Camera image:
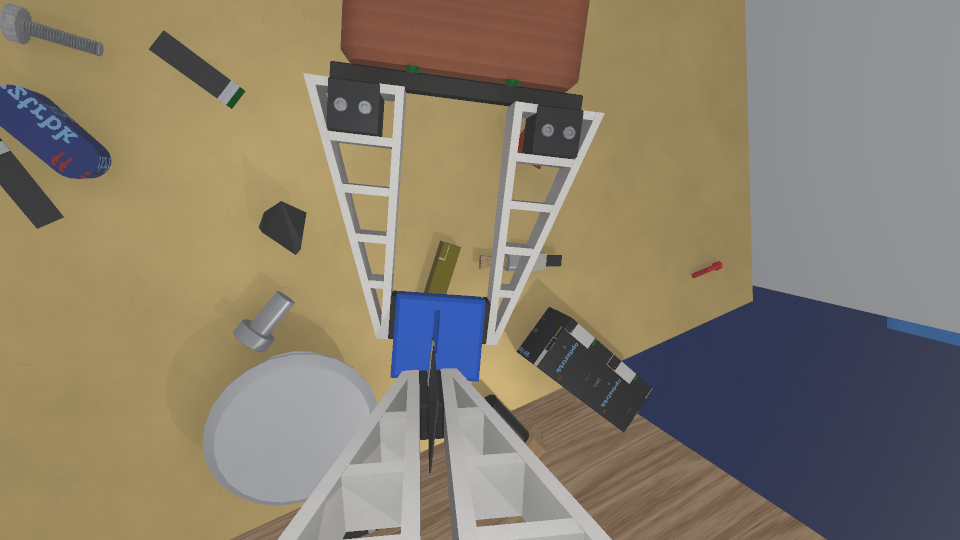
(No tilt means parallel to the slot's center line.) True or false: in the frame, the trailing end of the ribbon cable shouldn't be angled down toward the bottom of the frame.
True
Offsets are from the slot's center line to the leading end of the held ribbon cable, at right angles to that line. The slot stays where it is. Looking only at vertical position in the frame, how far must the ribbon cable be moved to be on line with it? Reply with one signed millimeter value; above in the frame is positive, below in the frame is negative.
+4.0 mm
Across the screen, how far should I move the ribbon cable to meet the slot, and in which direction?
2.8 mm to the right
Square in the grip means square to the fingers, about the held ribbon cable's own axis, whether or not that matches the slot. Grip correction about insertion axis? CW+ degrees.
-7°
